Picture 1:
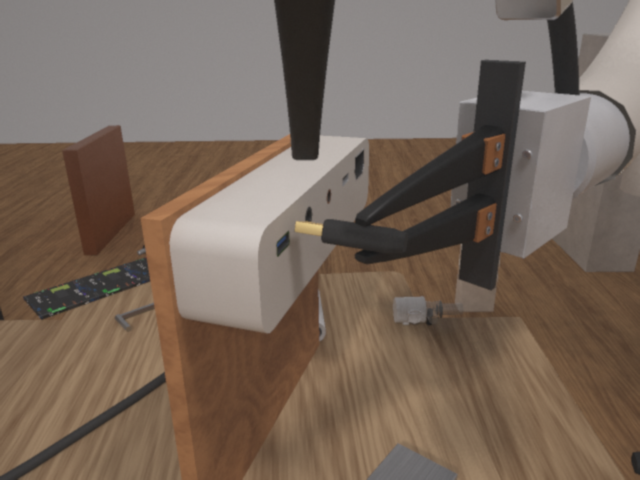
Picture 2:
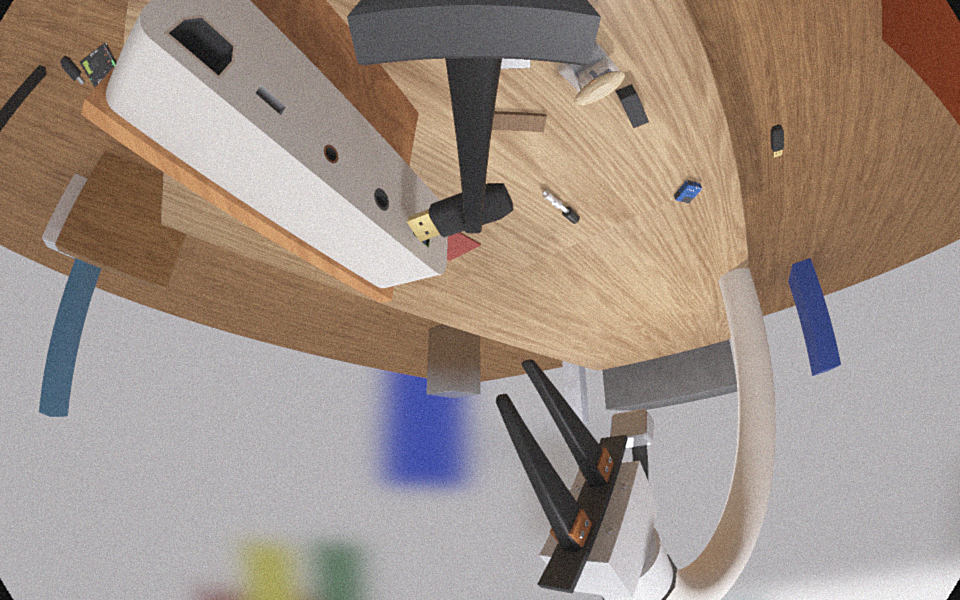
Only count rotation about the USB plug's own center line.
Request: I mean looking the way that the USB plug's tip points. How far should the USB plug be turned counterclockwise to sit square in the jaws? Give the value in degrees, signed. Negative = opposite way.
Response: +21
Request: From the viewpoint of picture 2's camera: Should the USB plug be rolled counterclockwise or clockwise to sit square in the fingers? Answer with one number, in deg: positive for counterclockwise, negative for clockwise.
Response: +21
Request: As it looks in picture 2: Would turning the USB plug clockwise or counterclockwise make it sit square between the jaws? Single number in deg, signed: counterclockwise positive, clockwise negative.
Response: +21
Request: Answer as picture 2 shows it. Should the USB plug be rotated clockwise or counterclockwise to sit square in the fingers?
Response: counterclockwise
